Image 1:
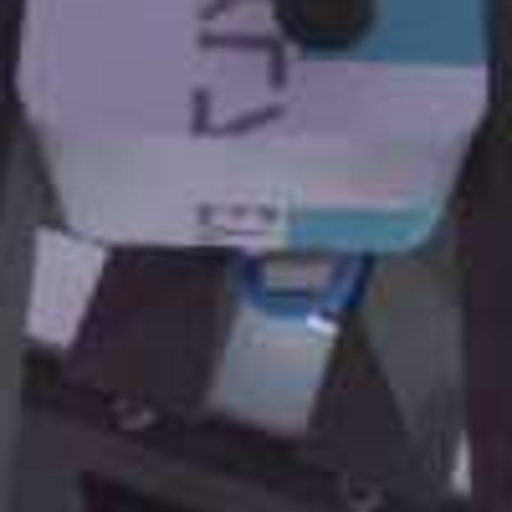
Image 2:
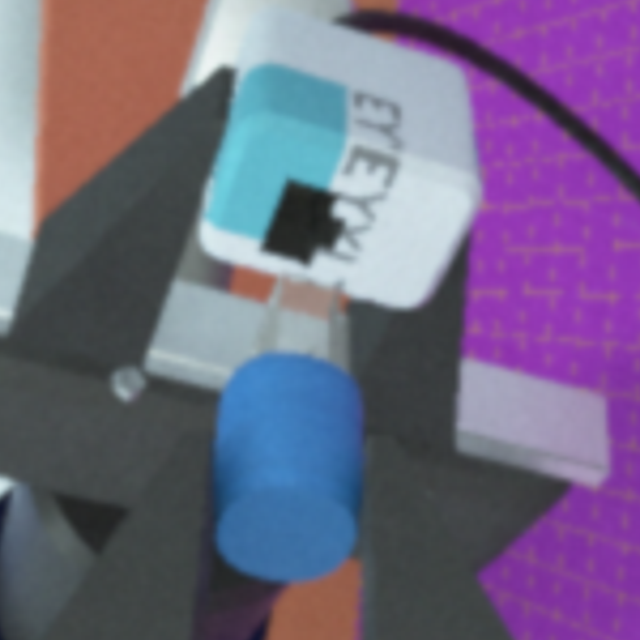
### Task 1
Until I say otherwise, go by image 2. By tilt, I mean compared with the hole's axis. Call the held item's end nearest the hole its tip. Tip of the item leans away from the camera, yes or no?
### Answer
Yes
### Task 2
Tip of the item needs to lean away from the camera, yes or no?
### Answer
No
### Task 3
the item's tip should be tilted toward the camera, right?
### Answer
yes
